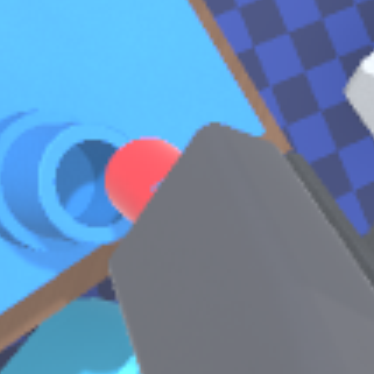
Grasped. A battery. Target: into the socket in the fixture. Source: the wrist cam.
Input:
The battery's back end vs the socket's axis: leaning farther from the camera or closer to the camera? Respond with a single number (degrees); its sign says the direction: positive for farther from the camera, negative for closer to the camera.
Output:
-6
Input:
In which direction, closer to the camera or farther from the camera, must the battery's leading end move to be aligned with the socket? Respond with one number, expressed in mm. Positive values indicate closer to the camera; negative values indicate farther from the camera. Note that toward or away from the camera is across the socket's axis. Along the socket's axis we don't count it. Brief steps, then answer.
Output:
Leading end at (144, 176), socket at (95, 183)
Gap along the axis ≈ 11.3 mm
Pushed straight in, it lands at (100, 174)
Its miss has a component of 4.9 px farther from the camera
Scale that way ≈ 6.93 px/mm
Offset = 4.9 / 6.93 = 0.7 mm
Final answer: 0.7
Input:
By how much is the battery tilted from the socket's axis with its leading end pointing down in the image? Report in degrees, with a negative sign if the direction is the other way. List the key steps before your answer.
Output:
Leading end at (144, 176)
10 mm back along its center line: (179, 205)
If it were straight, that would be at (189, 179)
The difference has a component of 27.3 px down in the image
At about 8.65 px/mm, that's 27.3 / 8.65 = 3.2 mm
Its back end leans asin(3.2 / 10) = 19° that way, so its leading end points up in the image
Final answer: -19
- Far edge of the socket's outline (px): (136, 185)
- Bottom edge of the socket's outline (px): (95, 227)
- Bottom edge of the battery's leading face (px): (139, 214)
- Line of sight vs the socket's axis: 28 degrees
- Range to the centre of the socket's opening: 17.3 cm
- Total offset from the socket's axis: 1.4 mm
